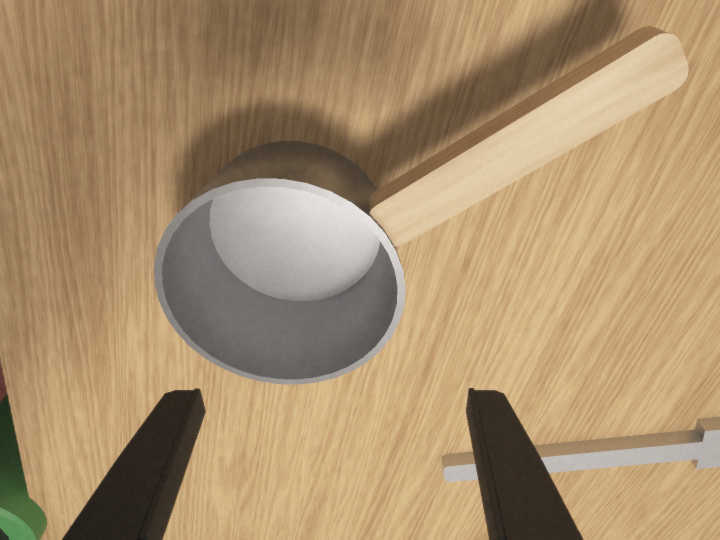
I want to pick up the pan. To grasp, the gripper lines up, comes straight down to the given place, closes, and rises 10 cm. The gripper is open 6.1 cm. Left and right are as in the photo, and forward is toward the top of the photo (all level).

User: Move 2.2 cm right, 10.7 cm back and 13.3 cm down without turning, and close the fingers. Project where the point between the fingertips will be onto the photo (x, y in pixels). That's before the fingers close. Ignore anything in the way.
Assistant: (394, 358)

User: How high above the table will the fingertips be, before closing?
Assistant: 3.8 cm

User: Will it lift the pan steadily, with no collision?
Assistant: No.

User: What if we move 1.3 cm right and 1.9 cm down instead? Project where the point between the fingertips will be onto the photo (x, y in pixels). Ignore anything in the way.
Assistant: (389, 346)

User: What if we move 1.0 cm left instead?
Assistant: (291, 398)

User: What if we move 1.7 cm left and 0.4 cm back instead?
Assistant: (264, 410)

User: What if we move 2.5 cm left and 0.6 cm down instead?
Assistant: (232, 378)
